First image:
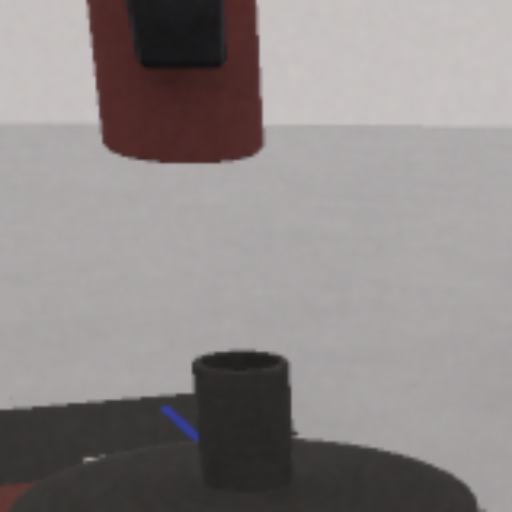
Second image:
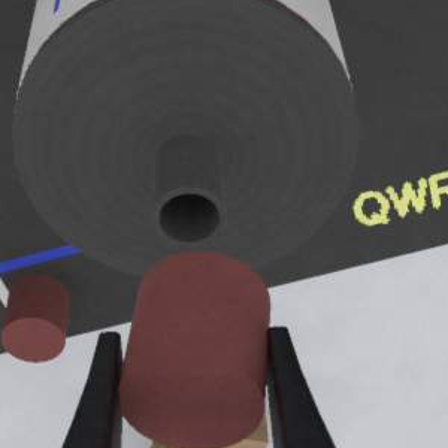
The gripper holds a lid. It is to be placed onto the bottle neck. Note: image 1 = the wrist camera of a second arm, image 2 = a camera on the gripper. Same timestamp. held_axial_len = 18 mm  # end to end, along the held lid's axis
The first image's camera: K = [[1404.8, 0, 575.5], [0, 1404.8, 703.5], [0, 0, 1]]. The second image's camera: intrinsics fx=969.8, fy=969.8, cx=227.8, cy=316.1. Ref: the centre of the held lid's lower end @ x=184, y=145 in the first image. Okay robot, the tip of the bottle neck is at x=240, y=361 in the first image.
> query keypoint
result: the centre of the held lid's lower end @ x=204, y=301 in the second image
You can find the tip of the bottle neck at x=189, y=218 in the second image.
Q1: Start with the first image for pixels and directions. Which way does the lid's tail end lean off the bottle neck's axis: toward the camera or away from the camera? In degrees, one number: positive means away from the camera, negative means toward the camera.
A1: -7
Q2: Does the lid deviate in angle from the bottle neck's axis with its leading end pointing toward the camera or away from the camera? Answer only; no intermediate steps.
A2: away
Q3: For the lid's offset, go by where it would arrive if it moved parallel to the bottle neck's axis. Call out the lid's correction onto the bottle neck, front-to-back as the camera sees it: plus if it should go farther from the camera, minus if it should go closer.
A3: -1.7 mm
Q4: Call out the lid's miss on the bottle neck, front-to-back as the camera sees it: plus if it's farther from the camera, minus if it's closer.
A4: +1.7 mm
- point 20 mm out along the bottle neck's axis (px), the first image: x=229, y=186
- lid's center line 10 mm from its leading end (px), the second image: x=197, y=354
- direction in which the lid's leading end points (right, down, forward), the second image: [0.07, -0.69, 0.72]
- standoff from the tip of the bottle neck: 24.2 mm
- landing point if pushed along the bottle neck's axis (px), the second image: x=199, y=193
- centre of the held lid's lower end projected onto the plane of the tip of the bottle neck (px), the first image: x=200, y=358
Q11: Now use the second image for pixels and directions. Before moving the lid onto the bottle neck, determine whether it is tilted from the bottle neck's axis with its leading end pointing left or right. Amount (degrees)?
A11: 7 degrees right
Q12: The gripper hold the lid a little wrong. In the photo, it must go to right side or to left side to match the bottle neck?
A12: Left side
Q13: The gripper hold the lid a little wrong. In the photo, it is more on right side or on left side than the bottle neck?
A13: Right side
